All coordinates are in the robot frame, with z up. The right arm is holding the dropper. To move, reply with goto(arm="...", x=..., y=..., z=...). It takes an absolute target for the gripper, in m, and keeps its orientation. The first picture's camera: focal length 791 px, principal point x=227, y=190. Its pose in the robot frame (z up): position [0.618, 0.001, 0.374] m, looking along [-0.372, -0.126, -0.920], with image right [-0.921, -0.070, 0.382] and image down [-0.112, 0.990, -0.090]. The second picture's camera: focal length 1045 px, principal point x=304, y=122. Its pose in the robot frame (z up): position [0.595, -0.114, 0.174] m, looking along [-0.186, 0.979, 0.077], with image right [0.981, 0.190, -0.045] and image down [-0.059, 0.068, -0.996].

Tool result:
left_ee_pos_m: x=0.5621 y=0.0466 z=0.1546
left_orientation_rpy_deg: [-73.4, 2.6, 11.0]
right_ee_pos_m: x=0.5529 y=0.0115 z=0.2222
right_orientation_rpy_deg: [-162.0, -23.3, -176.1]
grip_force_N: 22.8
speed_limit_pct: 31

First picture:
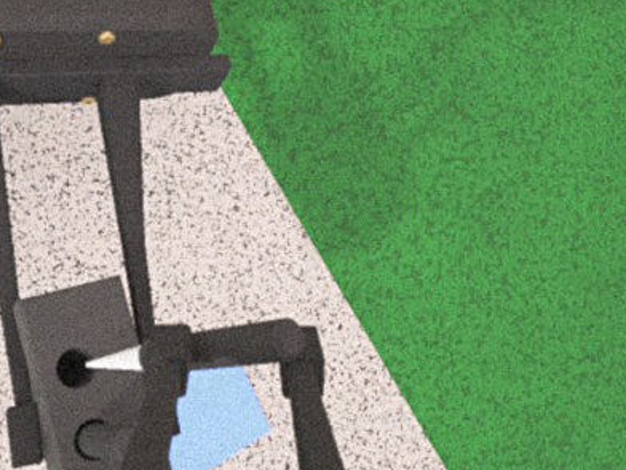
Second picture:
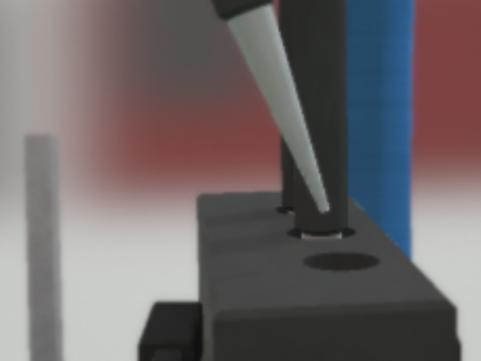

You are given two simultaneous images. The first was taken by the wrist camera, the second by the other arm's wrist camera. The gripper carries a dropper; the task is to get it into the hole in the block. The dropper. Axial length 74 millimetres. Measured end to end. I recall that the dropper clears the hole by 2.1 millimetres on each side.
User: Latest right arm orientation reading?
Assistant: [-162.0, -23.3, -176.1]
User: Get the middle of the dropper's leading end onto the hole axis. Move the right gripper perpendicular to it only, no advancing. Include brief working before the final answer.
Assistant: Now at x=0.5529 y=0.0115 z=0.2222
Move by x=0.0020 y=0.0006 z=0.0000
x: 0.5529 + 0.0020 = 0.5549
y: 0.0115 + 0.0006 = 0.0121
z: 0.2222 + 0.0000 = 0.2222
So: goto(arm="right", x=0.5549, y=0.0121, z=0.2222)
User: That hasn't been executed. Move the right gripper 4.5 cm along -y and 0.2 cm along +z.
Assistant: goto(arm="right", x=0.5529, y=-0.0335, z=0.2242)
